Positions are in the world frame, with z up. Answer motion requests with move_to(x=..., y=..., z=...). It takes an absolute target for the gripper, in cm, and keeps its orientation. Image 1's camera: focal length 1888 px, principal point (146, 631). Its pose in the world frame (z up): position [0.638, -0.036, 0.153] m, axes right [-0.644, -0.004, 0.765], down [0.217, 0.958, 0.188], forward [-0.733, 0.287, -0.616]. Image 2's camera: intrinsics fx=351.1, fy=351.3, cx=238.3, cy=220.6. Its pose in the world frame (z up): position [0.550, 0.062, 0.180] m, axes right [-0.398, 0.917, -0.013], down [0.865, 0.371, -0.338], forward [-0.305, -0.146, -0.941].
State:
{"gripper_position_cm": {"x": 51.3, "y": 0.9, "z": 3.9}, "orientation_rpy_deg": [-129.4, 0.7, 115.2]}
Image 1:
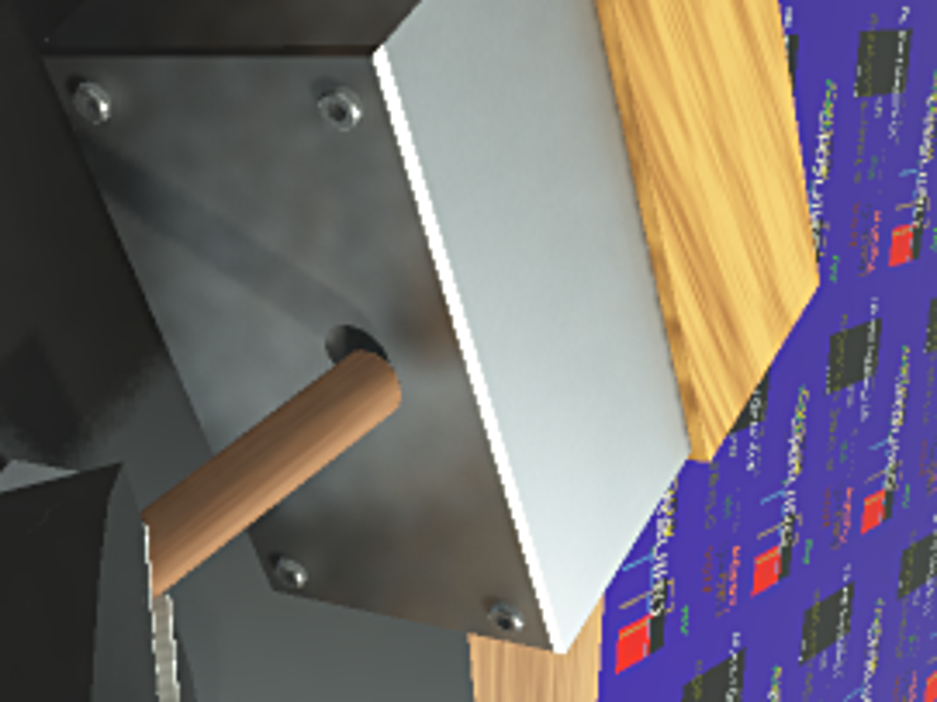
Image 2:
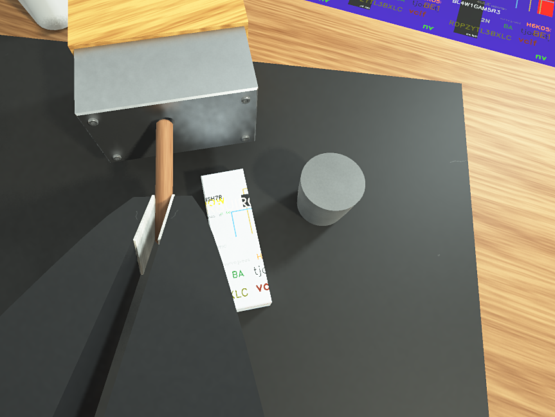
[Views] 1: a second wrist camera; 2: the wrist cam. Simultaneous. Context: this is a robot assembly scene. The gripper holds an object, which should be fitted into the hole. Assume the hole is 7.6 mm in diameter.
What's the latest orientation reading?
[-129.4, 0.7, 115.2]

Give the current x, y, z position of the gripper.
{"x": 51.3, "y": 0.9, "z": 3.9}
